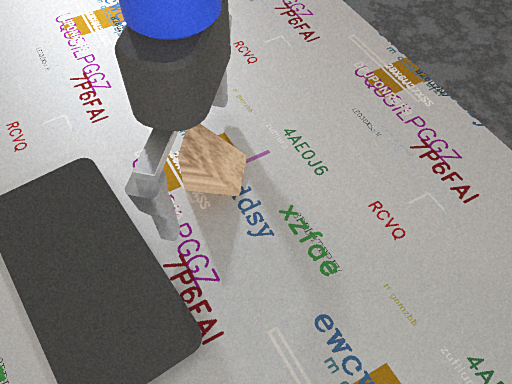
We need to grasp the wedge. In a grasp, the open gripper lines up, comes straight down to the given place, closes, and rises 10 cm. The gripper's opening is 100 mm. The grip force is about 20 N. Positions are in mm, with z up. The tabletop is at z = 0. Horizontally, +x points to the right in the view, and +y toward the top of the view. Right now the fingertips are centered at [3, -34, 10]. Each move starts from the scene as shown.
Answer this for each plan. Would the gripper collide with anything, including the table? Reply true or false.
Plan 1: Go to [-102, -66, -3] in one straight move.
true
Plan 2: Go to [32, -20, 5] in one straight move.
false
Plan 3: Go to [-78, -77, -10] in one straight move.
true
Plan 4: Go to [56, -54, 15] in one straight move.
false
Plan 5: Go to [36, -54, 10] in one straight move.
false
